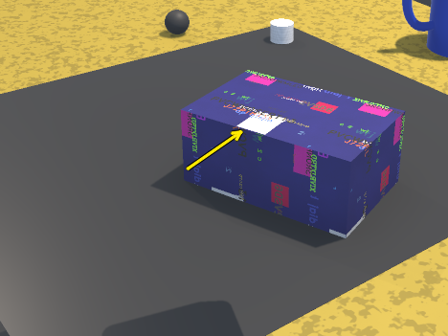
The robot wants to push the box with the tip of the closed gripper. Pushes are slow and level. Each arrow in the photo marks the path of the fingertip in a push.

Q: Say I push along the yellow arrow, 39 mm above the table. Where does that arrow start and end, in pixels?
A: From (187, 168) to (240, 131)

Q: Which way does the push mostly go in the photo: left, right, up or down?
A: right

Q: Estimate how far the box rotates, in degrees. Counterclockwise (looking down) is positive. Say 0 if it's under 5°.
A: -21
